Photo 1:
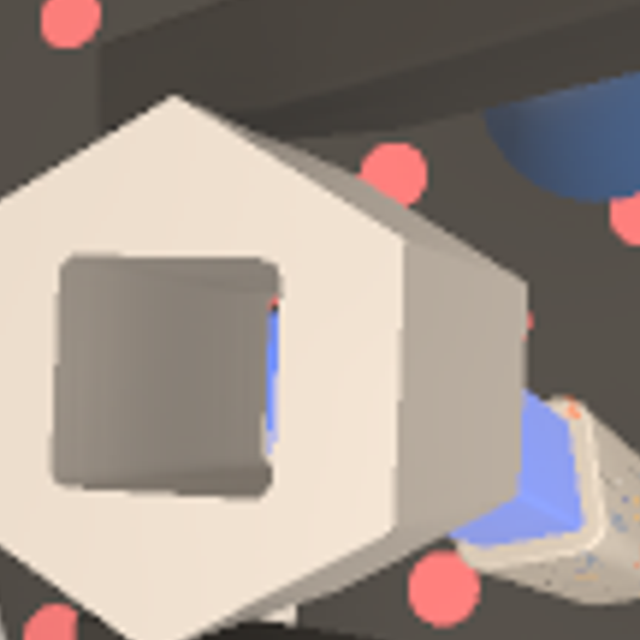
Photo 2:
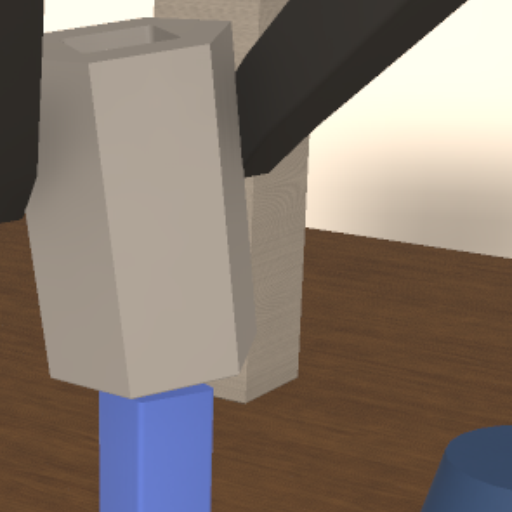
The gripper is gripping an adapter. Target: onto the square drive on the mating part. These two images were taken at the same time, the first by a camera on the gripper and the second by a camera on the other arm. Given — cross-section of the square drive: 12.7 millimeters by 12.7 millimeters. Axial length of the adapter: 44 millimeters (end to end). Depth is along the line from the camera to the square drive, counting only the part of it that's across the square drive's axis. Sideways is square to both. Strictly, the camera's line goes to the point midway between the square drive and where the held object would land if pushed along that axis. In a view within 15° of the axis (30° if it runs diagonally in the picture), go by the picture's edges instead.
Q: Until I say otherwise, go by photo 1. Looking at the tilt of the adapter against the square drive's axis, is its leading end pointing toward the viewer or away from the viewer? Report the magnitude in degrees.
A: Away, 5°
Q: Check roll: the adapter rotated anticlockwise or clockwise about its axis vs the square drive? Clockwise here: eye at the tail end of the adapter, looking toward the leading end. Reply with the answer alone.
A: Clockwise
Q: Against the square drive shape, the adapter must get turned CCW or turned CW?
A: CCW
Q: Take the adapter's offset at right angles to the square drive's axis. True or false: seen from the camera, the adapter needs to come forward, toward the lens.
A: False
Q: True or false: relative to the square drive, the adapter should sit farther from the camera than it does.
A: True
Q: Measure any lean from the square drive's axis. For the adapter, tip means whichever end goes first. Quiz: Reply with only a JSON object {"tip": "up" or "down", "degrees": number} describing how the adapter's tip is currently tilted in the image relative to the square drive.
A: {"tip": "up", "degrees": 6}
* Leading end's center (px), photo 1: [349, 383]
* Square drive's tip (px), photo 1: [339, 381]
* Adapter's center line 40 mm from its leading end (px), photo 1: [186, 376]
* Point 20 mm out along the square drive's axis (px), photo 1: [262, 338]
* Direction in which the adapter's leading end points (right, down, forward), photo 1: [0.43, 0.04, 0.90]
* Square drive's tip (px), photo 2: [156, 384]
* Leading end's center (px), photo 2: [155, 356]
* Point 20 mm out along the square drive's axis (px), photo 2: [157, 247]
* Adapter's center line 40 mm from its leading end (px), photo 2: [122, 70]
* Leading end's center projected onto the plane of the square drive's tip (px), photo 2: [155, 389]
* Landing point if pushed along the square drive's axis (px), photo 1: [366, 392]
